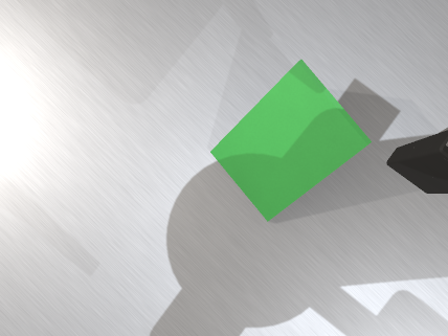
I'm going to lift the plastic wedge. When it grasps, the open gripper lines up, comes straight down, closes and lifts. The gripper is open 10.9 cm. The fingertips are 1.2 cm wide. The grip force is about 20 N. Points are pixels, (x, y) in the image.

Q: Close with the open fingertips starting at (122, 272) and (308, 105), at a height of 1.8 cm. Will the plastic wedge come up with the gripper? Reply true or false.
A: false
